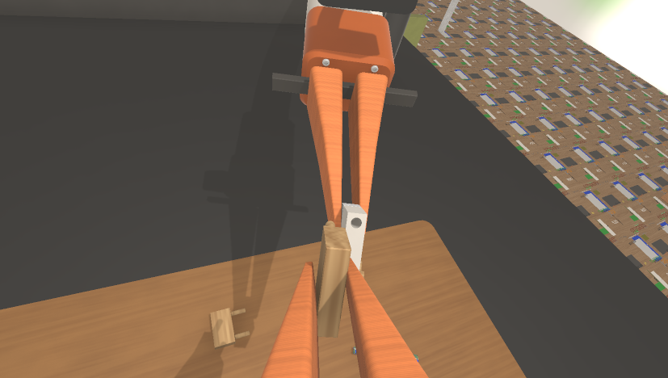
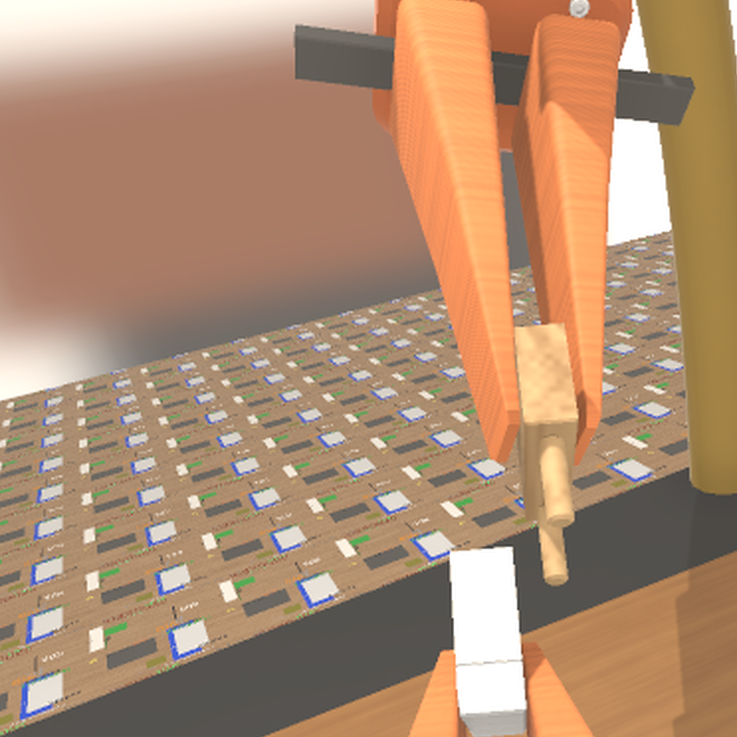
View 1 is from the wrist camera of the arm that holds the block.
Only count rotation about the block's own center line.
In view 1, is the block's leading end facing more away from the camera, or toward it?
away
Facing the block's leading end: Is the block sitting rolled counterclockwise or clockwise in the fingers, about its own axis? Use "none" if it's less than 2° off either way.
counterclockwise
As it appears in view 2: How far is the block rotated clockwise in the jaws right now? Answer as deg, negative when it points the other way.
-12
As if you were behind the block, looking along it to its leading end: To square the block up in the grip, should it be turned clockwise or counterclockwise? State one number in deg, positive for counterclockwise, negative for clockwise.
+12
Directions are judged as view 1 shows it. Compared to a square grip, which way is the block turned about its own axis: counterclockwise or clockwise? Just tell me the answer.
clockwise
